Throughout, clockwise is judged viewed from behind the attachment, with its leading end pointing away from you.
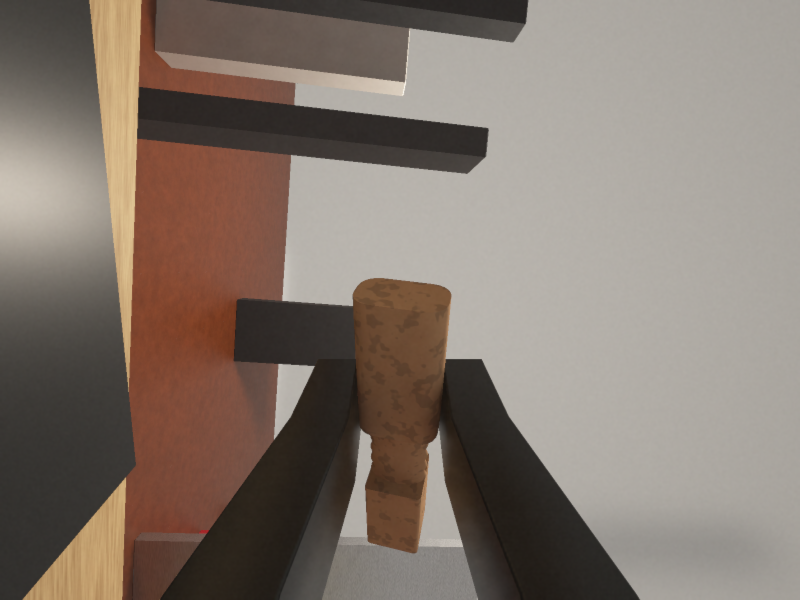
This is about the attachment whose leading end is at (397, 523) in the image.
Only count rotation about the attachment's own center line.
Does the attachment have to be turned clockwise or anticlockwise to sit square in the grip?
anticlockwise
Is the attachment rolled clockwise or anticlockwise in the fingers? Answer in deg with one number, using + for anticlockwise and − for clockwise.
-13
